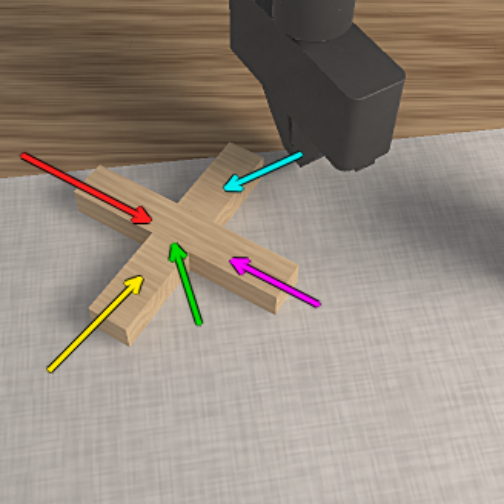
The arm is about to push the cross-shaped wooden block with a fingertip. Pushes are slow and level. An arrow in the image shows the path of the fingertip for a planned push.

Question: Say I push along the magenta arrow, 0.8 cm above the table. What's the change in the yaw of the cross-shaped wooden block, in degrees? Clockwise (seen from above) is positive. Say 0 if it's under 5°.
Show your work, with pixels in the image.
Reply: The push goes from (317, 304) to (233, 261).
In the image, it goes mostly left.
The center of mass is at (183, 236).
The push's line passes through the center of mass.
Pushing left, through the center of mass, slides it with almost no turn.
Answer: 0
